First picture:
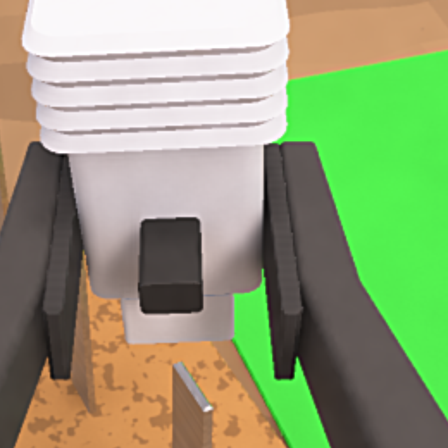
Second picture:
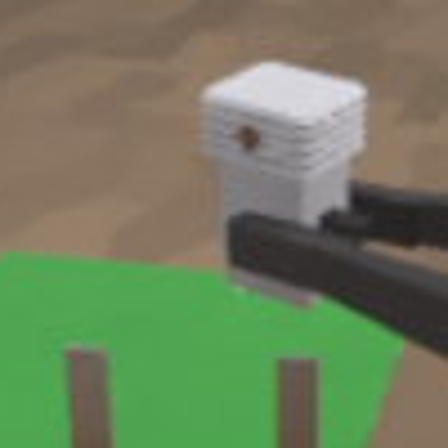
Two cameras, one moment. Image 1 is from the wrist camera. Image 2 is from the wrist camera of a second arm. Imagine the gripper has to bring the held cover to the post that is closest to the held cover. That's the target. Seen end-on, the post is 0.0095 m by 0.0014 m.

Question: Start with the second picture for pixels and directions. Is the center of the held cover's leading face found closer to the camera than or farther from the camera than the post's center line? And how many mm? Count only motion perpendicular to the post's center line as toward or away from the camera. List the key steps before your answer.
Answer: The second picture: bottom at (282, 285), post at (296, 356)
The first picture: bottom at (179, 279), post at (192, 384)
Let g be the gap along the axis, d the offset away from the second picture's camera, and s the offset to the right in the second picture
s ≈ -3.0 mm
In the second picture it looks 15.3 mm out along the axis: 0.88 g + 0.47 d = 15.3
In the first picture it looks -1.9 mm across the axis (right is positive): 0.81 d + 0.58 s = -1.9
Solving: g = 17.5 mm, d = -0.2 mm
Answer: 0.2 mm closer

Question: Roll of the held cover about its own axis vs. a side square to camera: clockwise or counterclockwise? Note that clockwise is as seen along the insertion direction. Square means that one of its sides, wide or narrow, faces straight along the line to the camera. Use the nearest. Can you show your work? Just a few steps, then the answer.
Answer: Across its bottom, its midline runs from (241, 271) to (324, 299)
Square to the camera, that would run from (232, 284) to (332, 285)
So it's rolled about 34° clockwise
Answer: Clockwise

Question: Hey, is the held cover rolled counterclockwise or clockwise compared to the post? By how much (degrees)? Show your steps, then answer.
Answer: Across its bottom, its midline runs from (241, 271) to (324, 299)
Matched to the post, that would run from (233, 281) to (332, 288)
So it's rolled about 26° clockwise
Answer: 26 deg clockwise

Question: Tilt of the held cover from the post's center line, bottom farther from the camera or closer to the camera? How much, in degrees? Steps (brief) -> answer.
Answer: If it were straight, the held cover would be seen about 65° from end-on
It's seen about 61° from end-on
Its rear end leans 65 - 61 = 4° closer to the camera, so its bottom points farther from the camera
Answer: 4 deg farther

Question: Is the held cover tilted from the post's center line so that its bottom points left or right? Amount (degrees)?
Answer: 1 deg left

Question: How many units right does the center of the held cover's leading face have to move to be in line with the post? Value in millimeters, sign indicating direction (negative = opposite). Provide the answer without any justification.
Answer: 3.0

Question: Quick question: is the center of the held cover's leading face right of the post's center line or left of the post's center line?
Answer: Left

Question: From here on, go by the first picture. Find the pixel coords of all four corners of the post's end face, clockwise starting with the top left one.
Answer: (172, 362), (181, 359), (213, 406), (203, 410)

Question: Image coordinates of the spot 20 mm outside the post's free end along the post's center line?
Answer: (194, 277)

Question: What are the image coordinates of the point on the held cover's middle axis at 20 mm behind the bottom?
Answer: (170, 159)

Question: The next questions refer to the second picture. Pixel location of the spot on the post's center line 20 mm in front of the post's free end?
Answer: (296, 273)

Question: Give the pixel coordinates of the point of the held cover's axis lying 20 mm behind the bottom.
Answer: (283, 200)

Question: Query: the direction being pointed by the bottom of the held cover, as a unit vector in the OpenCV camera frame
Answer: [-0.05, 0.91, 0.41]

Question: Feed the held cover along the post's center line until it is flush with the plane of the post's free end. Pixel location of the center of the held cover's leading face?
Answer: (283, 357)

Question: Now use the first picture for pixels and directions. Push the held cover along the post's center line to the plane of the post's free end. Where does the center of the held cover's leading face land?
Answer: (178, 371)

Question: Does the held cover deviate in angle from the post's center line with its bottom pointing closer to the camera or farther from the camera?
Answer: Farther

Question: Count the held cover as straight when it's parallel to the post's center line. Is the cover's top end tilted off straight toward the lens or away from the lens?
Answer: Toward the lens, 3 degrees.

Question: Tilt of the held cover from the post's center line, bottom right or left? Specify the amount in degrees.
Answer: 3 deg right
